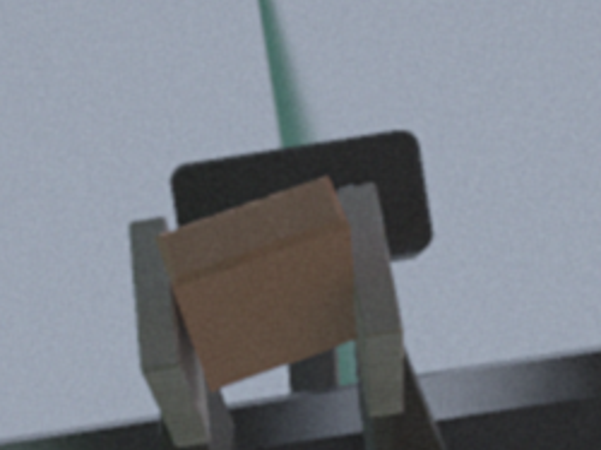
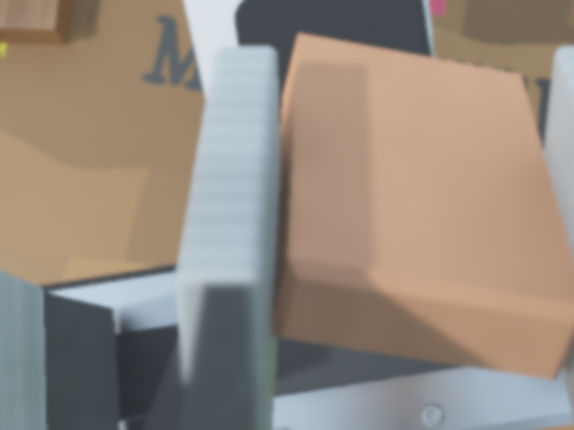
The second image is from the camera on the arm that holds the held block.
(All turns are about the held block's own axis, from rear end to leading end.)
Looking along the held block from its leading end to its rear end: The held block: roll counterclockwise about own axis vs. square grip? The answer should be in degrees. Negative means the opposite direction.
12
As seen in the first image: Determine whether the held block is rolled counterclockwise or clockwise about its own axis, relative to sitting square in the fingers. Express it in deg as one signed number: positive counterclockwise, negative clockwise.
12
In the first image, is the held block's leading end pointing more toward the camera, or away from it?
toward
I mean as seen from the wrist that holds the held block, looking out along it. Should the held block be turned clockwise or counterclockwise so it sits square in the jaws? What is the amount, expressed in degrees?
counterclockwise, 12°
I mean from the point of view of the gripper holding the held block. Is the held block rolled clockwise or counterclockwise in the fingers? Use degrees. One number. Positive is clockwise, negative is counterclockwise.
12
